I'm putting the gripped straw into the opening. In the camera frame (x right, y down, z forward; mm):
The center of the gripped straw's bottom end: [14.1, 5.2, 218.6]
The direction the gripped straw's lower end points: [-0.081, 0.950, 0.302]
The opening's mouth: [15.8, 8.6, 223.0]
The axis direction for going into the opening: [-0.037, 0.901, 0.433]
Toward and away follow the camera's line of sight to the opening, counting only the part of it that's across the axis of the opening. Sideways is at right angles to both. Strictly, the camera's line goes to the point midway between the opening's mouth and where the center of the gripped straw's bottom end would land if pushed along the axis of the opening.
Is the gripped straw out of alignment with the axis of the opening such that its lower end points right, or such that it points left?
Left
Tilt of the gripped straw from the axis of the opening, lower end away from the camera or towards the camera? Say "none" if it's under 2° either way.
Towards
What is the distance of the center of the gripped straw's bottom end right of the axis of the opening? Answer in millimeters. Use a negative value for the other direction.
-1.6
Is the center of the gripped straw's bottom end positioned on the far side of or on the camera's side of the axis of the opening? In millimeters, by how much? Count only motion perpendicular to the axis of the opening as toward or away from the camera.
Camera's side, 2.6 mm
